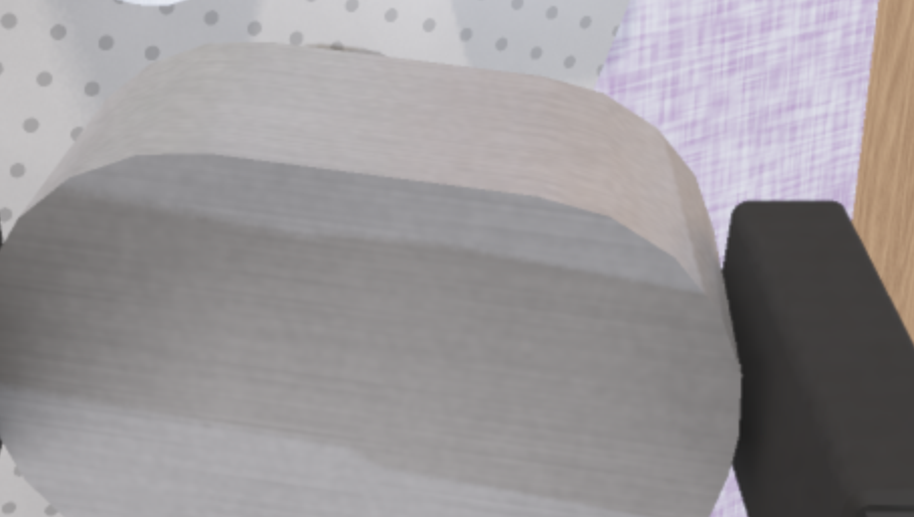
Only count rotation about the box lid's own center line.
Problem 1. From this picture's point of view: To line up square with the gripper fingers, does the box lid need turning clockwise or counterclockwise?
Counterclockwise

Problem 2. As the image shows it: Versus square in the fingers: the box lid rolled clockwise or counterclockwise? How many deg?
Clockwise, 4.7°

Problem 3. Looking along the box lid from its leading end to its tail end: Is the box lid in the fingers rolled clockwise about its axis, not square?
No

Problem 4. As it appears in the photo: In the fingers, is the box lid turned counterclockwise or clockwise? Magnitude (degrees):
Clockwise, 4.7°
